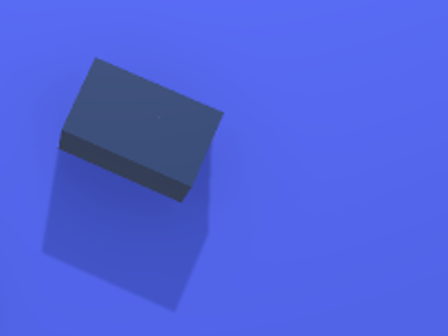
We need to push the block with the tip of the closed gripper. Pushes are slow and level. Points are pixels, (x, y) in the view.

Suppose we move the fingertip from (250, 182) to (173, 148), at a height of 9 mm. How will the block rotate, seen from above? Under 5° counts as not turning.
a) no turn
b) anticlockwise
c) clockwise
a
